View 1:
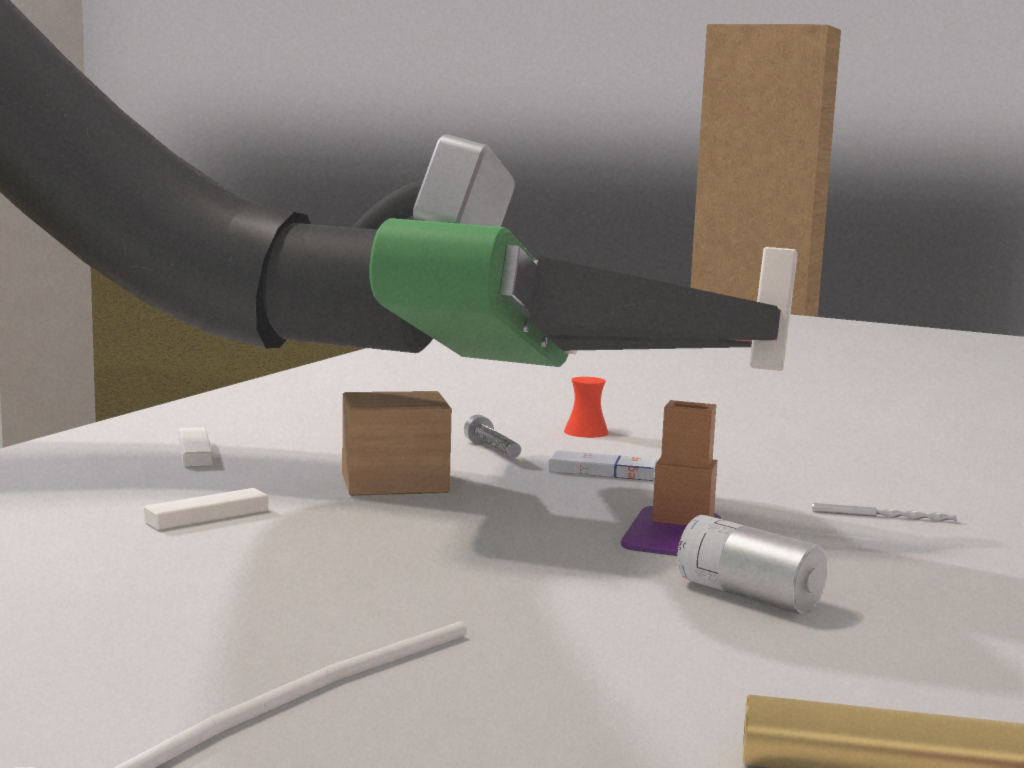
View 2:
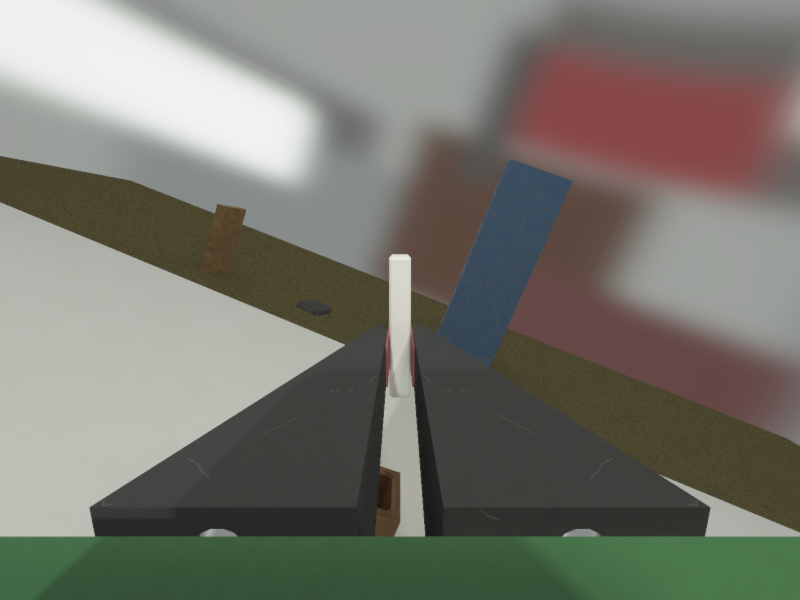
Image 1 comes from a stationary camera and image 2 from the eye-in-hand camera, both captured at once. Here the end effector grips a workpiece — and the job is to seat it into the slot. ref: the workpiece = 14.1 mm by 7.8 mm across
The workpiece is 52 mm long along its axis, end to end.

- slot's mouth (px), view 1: [690, 405]
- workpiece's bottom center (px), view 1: [766, 368]
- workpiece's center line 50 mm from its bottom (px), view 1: [780, 254]
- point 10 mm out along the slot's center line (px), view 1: [691, 382]
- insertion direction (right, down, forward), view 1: [-0.03, 0.98, 0.20]
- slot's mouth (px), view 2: [379, 487]
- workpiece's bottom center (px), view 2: [400, 389]
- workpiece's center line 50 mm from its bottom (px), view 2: [400, 261]
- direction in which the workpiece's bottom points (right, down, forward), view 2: [0.00, 0.98, 0.20]
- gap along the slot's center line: 19.0 mm
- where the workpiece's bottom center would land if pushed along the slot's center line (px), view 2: [383, 431]
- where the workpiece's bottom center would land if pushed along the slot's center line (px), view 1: [762, 411]
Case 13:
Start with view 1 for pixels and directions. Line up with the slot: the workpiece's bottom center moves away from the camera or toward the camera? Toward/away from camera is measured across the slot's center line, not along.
away
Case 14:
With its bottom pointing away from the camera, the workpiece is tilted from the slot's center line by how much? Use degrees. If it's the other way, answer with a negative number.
-20
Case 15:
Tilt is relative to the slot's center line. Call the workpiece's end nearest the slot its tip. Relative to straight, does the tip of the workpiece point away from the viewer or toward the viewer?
toward
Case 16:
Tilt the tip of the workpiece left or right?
Right
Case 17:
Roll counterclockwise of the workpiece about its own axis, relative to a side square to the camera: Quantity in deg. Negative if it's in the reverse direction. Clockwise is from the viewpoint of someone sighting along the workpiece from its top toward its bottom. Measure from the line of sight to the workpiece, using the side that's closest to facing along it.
-5
